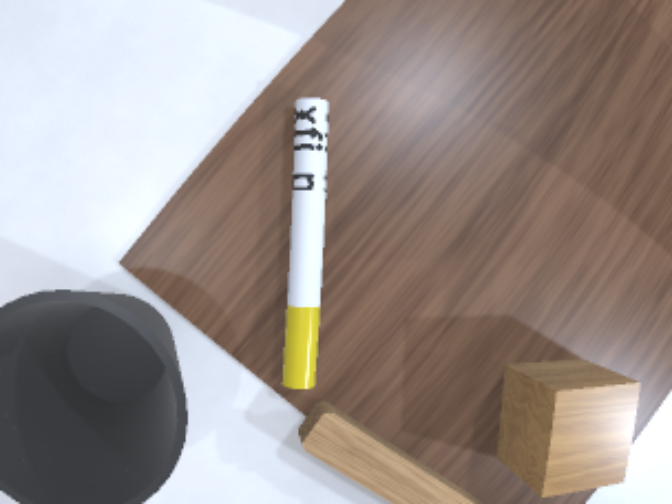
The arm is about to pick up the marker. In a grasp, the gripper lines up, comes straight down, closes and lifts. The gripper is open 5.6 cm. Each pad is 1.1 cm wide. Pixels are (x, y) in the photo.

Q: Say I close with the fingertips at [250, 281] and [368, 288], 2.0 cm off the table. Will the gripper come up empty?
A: Yes.
